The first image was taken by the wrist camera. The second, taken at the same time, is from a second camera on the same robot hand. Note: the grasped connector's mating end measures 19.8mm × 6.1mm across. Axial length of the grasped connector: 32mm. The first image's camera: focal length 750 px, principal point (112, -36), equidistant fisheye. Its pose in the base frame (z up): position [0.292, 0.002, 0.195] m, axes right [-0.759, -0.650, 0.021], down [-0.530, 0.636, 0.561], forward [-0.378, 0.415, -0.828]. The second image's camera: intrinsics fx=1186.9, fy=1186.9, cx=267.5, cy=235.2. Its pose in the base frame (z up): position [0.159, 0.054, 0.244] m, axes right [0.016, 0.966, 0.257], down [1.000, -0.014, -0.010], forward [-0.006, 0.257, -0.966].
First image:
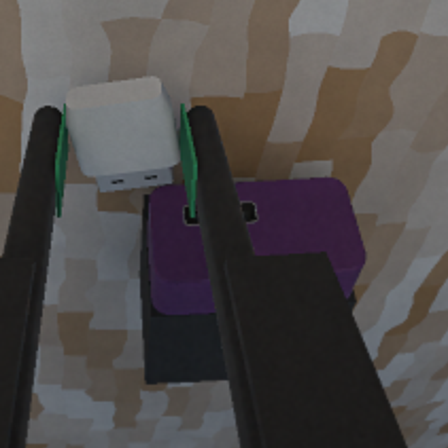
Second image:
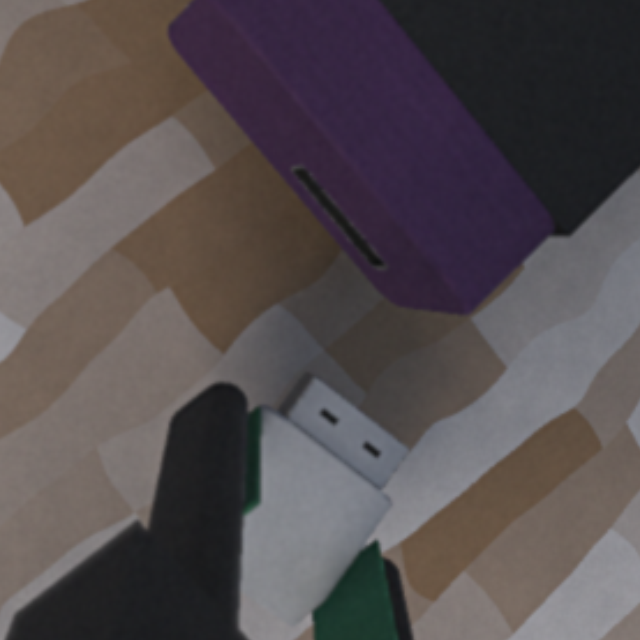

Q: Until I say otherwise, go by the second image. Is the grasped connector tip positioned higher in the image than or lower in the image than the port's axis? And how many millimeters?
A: 23.6 mm lower
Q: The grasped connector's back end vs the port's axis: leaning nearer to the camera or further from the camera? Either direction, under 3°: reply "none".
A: Further
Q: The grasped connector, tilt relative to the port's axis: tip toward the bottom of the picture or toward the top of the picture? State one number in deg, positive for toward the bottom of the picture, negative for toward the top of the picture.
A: -10
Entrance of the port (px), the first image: (220, 213)
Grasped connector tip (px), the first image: (136, 179)
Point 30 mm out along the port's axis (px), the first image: (232, 144)
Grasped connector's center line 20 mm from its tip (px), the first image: (122, 128)
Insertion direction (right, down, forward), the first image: [0.00, 0.83, 0.56]
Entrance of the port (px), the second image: (339, 217)
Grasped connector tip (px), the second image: (358, 410)
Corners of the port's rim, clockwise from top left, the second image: (291, 169), (303, 166), (387, 267), (372, 266)
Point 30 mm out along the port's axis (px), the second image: (197, 349)
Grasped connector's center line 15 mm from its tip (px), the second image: (300, 489)
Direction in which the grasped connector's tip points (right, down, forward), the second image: [0.60, -0.79, 0.14]
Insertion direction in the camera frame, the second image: [0.72, -0.66, 0.20]
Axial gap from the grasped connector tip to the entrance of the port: 17.6 mm
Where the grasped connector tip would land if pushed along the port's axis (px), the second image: (437, 333)
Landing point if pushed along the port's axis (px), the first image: (134, 218)
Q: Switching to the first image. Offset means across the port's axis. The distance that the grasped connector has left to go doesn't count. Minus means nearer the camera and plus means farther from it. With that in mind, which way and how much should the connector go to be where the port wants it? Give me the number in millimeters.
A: +4.7 mm
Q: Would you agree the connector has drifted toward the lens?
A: Yes
